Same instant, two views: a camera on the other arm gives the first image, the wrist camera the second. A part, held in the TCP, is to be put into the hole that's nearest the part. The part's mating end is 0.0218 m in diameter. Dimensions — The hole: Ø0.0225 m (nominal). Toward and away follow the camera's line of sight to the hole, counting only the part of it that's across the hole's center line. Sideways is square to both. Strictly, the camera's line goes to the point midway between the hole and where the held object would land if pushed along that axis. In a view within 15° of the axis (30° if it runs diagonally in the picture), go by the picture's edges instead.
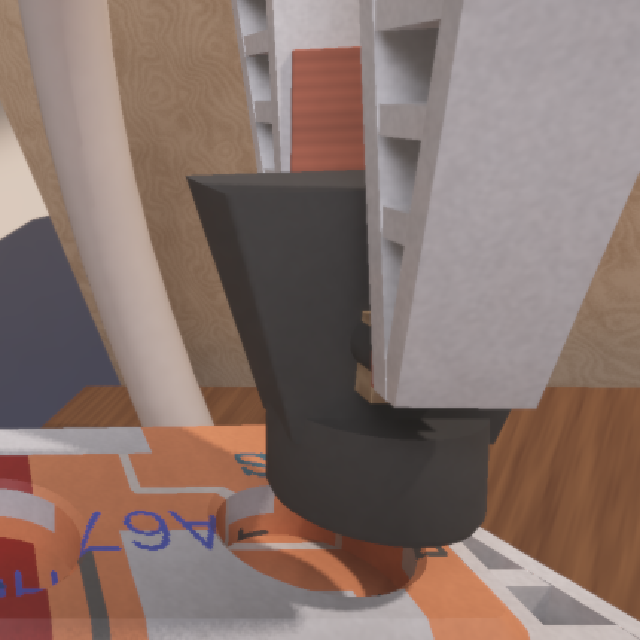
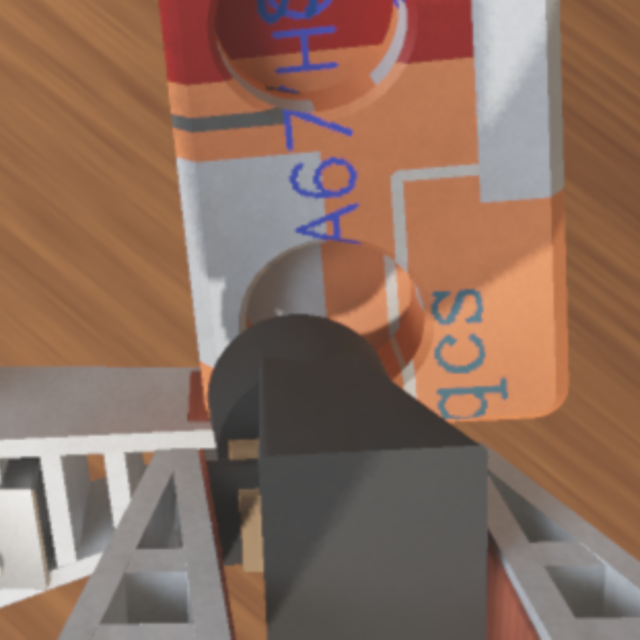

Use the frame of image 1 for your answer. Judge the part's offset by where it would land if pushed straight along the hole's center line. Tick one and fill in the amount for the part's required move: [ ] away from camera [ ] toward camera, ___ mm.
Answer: Away from camera, 4.1 mm
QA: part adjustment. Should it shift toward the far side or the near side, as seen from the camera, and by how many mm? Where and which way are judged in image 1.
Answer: Far side, 4.1 mm
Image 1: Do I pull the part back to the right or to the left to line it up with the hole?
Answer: left
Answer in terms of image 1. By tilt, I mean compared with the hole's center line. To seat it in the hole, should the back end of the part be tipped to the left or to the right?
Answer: right
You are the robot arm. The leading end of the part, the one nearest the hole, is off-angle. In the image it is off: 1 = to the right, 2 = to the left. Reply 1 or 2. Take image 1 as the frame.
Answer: 1
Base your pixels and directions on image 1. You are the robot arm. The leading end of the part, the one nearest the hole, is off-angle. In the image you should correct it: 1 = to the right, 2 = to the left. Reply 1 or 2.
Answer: 2
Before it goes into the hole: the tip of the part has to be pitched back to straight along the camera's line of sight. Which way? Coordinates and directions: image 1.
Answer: Away from the lens
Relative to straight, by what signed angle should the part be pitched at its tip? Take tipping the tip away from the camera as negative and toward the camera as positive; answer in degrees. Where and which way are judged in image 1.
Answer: -4°
